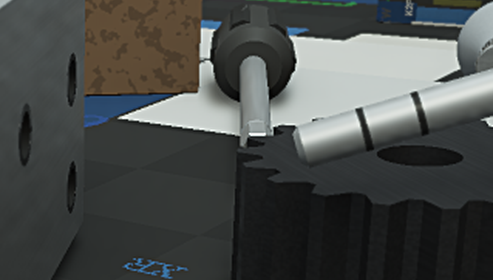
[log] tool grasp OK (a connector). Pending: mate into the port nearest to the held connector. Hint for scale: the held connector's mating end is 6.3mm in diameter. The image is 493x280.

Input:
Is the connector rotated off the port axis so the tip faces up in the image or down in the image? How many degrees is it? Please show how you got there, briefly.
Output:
Tip at [296, 148]
20 mm back along its center line: [441, 107]
If it were straight, that would be at [445, 153]
The difference has a component of 46.2 px up in the image
At about 7.21 px/mm, that's 46.2 / 7.21 = 6.4 mm
Its back end leans asin(6.4 / 20) = 19° that way, so its tip points down in the image
So: 19° down
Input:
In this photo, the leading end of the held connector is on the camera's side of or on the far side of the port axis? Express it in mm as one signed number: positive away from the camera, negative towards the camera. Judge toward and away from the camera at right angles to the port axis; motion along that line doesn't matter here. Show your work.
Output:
Tip at [296, 148], port at [25, 134]
Gap along the axis ≈ 39.0 mm
Pushed straight in, it lands at [31, 139]
Its miss has a component of 6.1 px away from the camera
Scale that way ≈ 1.33 px/mm
Offset = 6.1 / 1.33 = 4.6 mm
So: 4.6
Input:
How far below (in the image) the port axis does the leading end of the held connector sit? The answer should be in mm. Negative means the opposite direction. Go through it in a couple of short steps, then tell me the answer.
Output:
Tip at [296, 148], port at [25, 134]
Gap along the axis ≈ 39.0 mm
Pushed straight in, it lands at [31, 139]
Its miss has a component of 4.7 px down in the image
Scale that way ≈ 6.64 px/mm
Offset = 4.7 / 6.64 = 0.7 mm
So: 0.7
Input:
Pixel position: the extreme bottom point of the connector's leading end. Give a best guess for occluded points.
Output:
[301, 163]
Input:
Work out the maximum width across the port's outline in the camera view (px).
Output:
47
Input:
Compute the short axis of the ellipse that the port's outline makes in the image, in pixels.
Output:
10
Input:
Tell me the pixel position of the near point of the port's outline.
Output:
[20, 134]
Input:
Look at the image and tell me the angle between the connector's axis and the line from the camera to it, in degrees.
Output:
89
